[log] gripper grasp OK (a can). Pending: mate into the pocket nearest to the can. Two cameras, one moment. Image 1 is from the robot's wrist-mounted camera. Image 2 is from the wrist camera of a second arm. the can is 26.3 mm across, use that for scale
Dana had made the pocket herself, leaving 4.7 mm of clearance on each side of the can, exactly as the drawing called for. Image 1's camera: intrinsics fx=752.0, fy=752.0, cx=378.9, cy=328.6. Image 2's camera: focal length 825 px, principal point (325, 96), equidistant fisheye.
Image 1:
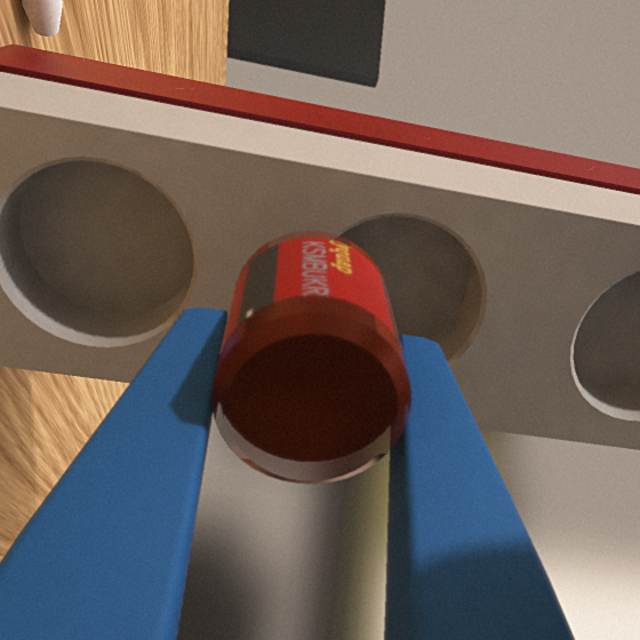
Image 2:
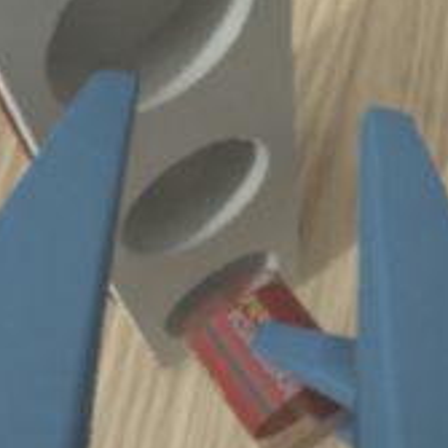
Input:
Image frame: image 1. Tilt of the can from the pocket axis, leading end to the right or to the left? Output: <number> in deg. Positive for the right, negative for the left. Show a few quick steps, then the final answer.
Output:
Leading end at (311, 299)
30 mm back along its center line: (312, 386)
If it were straight, that would be at (312, 386)
The difference has a component of 0.0 px to the right
At about 7.3 px/mm, that's 0.0 / 7.3 = 0.0 mm
Its rear end leans asin(0.0 / 30) = 0° that way
So: 0

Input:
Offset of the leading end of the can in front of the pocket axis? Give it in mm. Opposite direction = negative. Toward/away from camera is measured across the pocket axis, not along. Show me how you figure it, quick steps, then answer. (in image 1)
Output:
Image 1: leading end at (311, 299), pocket at (394, 304)
Image 2: leading end at (226, 301), pocket at (196, 201)
Let g be the gap along the axis, d the offset away from image 1's camera, and s the offset to the right in image 1
s ≈ -15.1 mm
In image 1 it looks -4.5 mm out along the axis: 0.41 g + 0.9 d + 0.11 s = -4.5
In image 2 it looks 22.0 mm out along the axis: 0.89 g - 0.07 d - 0.44 s = 22.0
Solving: g = 16.4 mm, d = -10.6 mm
So: 10.6

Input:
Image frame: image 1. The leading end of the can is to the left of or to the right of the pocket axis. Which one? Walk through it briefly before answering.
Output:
Leading end at (311, 299), pocket at (394, 304)
Gap along the axis ≈ 16.3 mm
Pushed straight in, it lands at (310, 266)
Its miss has a component of 77.2 px to the left
Scale that way ≈ 5.1 px/mm
Offset = 77.2 / 5.1 = 15.1 mm
So: Left
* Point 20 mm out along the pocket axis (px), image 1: (406, 350)
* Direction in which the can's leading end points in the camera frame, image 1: [-0.09, -0.43, 0.90]
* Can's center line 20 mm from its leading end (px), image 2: (278, 371)
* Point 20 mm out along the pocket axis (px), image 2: (249, 271)
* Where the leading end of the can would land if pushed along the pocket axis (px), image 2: (187, 247)
